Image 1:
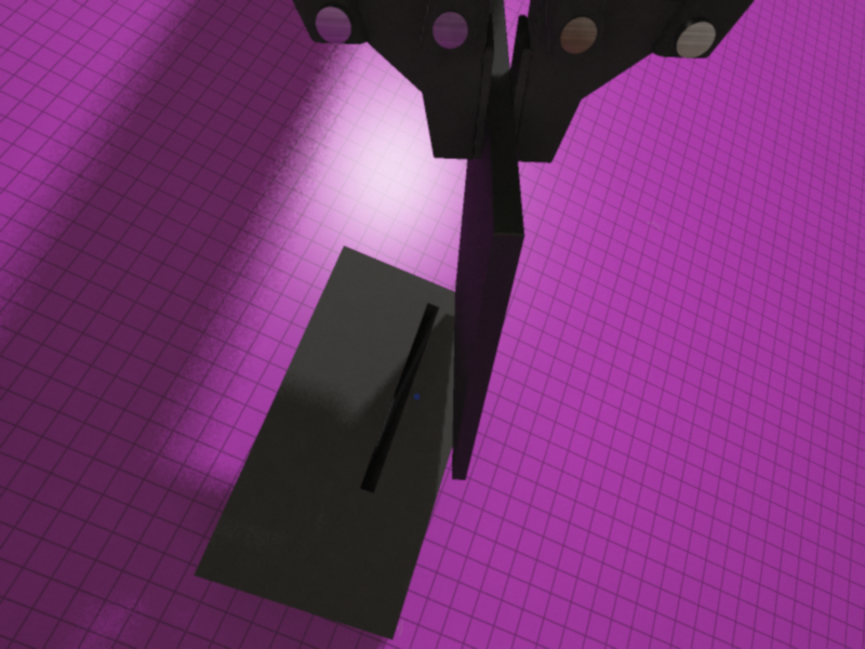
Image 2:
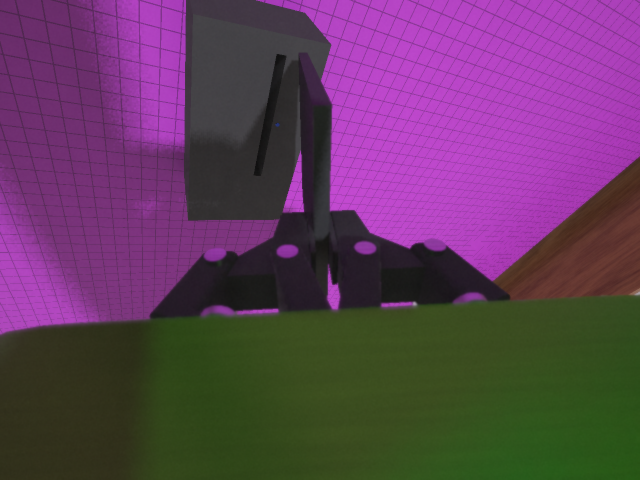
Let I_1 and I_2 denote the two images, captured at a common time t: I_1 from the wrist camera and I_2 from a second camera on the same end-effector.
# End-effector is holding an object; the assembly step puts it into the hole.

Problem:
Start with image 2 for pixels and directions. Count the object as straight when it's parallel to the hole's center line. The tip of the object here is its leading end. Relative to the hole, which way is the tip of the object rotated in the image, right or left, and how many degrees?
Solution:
Right, 6.9 degrees
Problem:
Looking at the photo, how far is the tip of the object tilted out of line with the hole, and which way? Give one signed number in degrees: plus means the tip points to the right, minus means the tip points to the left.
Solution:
6.9°
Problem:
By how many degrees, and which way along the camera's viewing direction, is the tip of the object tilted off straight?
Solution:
19.5° away from the camera
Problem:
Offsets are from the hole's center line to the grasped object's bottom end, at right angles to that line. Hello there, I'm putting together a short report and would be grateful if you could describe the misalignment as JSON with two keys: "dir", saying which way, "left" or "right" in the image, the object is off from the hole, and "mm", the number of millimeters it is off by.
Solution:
{"dir": "right", "mm": 15.3}
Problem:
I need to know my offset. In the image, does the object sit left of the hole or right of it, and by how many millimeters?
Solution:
Right of it, 15.3 mm
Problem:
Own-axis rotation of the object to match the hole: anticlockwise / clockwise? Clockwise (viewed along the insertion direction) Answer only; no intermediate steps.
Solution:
Clockwise
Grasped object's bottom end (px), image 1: (459, 374)
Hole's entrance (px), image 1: (402, 391)
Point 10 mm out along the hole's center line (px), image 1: (408, 386)
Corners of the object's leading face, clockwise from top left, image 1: (454, 290), (465, 291), (465, 480), (451, 479)
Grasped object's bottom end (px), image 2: (304, 130)
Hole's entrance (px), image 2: (267, 123)
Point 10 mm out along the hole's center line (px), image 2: (272, 134)
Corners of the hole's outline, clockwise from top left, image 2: (276, 53), (286, 55), (261, 176), (253, 175)
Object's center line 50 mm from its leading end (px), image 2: (310, 171)
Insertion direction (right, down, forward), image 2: [-0.28, -0.75, 0.60]
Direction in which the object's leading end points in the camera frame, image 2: [-0.06, -0.57, 0.82]
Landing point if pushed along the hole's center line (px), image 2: (295, 112)
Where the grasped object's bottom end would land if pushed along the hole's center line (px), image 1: (445, 384)
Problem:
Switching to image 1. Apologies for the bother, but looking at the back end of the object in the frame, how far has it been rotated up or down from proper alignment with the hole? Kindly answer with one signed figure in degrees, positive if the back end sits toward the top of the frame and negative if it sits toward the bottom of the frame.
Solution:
+16.6°
